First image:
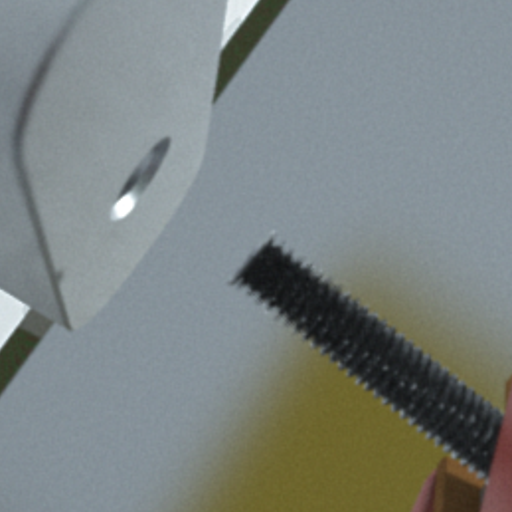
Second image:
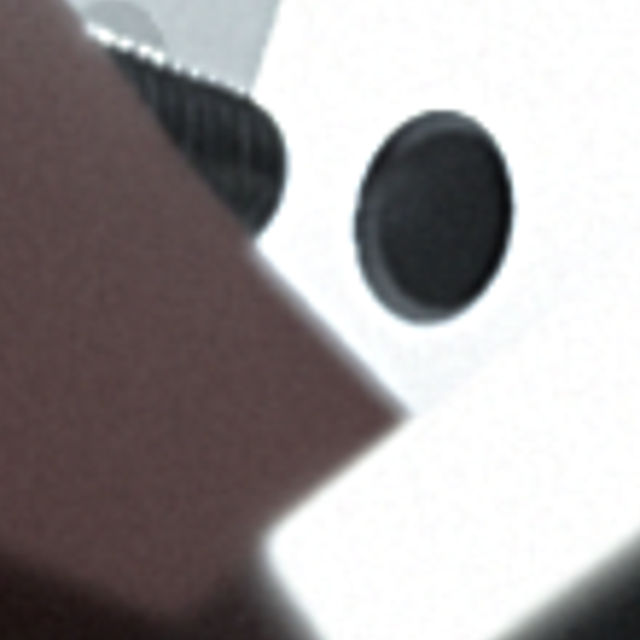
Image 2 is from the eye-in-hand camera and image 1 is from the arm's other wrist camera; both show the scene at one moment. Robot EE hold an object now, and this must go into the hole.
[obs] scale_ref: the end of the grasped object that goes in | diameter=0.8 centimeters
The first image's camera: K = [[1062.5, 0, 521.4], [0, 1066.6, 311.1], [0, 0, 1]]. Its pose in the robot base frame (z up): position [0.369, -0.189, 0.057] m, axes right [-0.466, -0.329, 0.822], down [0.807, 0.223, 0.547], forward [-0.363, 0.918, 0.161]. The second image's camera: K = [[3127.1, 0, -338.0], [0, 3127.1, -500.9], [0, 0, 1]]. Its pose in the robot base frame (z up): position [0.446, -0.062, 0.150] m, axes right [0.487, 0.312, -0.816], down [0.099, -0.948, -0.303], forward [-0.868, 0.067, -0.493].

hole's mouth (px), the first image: [141, 178]
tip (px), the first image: [248, 256]
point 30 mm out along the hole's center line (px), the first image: [374, 329]
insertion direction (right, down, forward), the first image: [-0.82, -0.55, -0.16]
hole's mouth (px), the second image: [431, 214]
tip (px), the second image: [231, 177]
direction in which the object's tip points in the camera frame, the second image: [0.75, 0.37, 0.55]
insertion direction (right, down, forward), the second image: [0.82, 0.30, 0.49]
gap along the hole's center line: 14.1 mm
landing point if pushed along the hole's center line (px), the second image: [441, 234]
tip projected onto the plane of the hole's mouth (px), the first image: [135, 183]
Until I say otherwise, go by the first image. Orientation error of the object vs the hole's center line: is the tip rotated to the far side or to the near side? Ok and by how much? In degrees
near side, 3°
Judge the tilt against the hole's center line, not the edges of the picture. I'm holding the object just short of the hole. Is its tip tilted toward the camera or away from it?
Toward the camera.
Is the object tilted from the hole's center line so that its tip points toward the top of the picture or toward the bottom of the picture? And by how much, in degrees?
up, 5°
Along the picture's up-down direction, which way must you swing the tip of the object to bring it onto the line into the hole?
Downward
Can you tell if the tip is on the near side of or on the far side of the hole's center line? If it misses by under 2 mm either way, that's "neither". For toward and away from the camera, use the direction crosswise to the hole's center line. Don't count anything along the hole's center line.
neither
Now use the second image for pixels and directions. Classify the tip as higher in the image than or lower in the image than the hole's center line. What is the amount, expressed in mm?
lower, 0.8 mm
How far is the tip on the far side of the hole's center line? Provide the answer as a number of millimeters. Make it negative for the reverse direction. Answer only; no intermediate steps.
-0.9
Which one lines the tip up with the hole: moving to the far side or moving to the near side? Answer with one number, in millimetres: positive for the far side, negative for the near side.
+0.9
